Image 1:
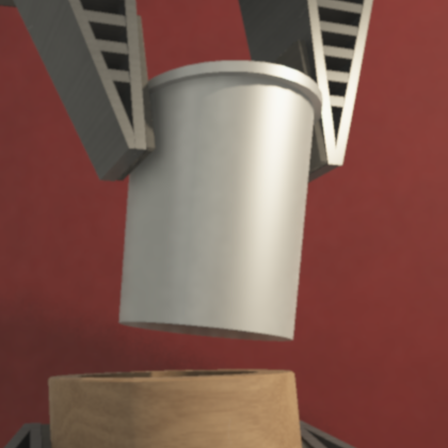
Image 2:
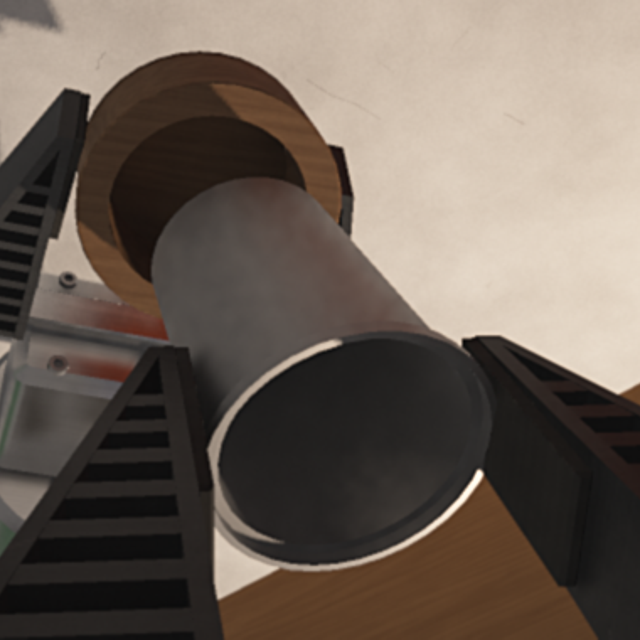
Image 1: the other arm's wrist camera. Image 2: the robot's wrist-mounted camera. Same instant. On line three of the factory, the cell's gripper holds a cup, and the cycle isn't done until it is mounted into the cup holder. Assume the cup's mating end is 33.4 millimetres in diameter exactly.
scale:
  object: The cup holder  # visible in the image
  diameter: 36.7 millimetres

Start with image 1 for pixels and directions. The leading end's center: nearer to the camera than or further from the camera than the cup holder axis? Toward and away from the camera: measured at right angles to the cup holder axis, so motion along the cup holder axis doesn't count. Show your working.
Image 1: leading end at (201, 331), cup holder at (164, 373)
Image 2: leading end at (244, 262), cup holder at (208, 210)
Let g be the gap along the axis, d the offset away from image 1's camera, and s the offset to the right in image 1
s ≈ 8.0 mm
In image 1 it looks 8.3 mm out along the axis: 1.0 g + 0.03 d = 8.3
In image 2 it looks 3.7 mm across the axis (right is positive): 0.71 d + 0.7 s = 3.7
Solving: g = 8.4 mm, d = -2.7 mm
So: nearer

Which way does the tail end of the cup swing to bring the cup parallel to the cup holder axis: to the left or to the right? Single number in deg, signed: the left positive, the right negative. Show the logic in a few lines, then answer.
Leading end at (201, 331)
30 mm back along its center line: (213, 189)
If it were straight, that would be at (190, 189)
The difference has a component of 22.5 px to the right
At about 4.99 px/mm, that's 22.5 / 4.99 = 4.5 mm
Its tail end leans asin(4.5 / 30) = 9° that way, so its leading end points to the left
So: 9

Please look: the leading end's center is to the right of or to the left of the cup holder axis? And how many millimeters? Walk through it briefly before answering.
Leading end at (201, 331), cup holder at (164, 373)
Gap along the axis ≈ 8.4 mm
Pushed straight in, it lands at (204, 373)
Its miss has a component of 40.1 px to the right
Scale that way ≈ 5.03 px/mm
Offset = 40.1 / 5.03 = 8.0 mm
So: 8.0 mm right
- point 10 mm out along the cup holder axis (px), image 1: (161, 326)
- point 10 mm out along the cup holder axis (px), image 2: (214, 234)
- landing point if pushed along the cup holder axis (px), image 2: (237, 241)
